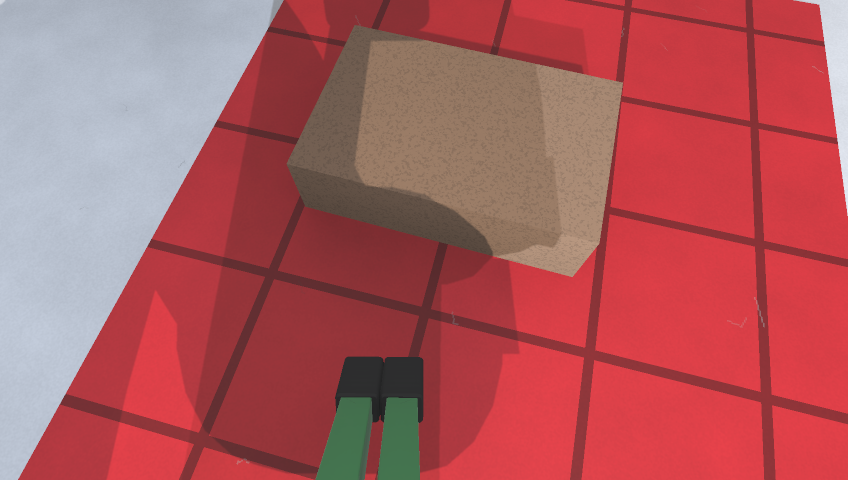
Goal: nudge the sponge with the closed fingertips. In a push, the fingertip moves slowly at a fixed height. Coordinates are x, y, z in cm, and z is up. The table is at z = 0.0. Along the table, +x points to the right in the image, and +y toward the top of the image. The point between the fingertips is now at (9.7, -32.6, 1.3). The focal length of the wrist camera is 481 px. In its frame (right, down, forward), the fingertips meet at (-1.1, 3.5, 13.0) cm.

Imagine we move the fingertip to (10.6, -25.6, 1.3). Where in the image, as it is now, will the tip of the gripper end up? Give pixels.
(418, 155)

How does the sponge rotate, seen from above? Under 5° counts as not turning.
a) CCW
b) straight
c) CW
c

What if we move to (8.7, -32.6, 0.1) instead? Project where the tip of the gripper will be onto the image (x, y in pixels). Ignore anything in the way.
(350, 376)
